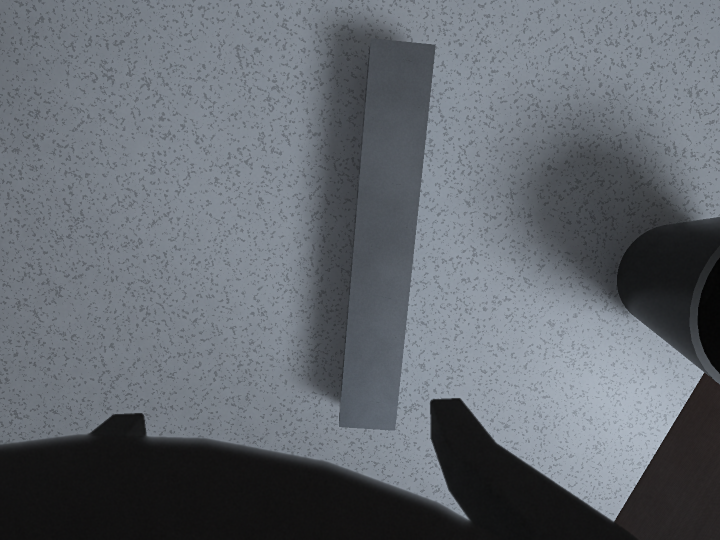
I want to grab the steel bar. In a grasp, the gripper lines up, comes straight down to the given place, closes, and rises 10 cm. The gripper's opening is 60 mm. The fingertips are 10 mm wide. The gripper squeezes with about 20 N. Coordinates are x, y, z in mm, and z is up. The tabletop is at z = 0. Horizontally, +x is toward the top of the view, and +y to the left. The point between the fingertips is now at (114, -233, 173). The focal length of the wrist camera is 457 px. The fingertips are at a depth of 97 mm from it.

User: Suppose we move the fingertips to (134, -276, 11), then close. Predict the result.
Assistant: It's held firmly, and lifts cleanly.
